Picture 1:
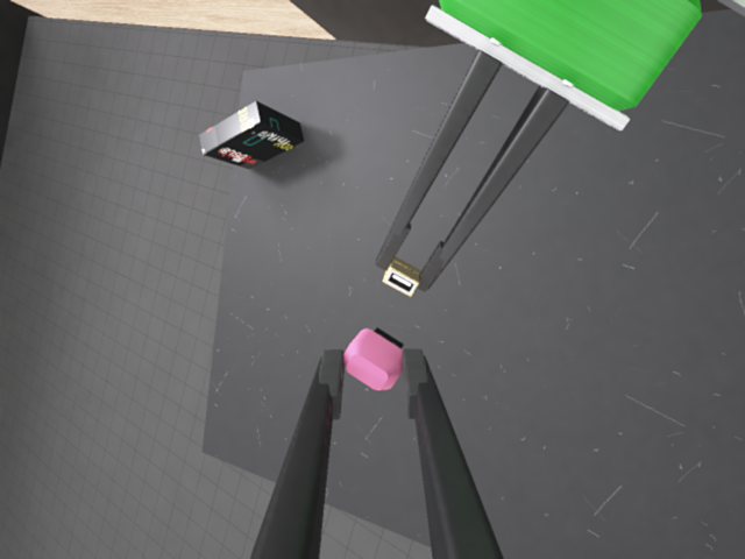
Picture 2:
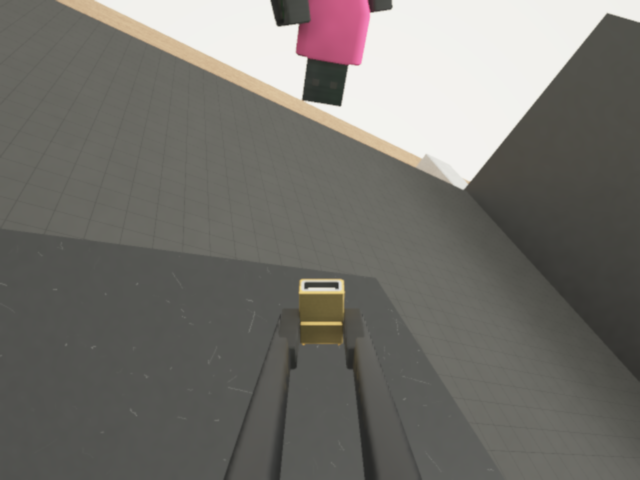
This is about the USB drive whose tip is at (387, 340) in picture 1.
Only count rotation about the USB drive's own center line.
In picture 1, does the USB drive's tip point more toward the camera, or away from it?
Away
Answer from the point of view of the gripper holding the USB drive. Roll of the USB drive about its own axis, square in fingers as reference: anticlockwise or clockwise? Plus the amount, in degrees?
30° clockwise
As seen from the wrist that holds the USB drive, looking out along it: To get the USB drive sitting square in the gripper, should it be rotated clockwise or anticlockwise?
Anticlockwise
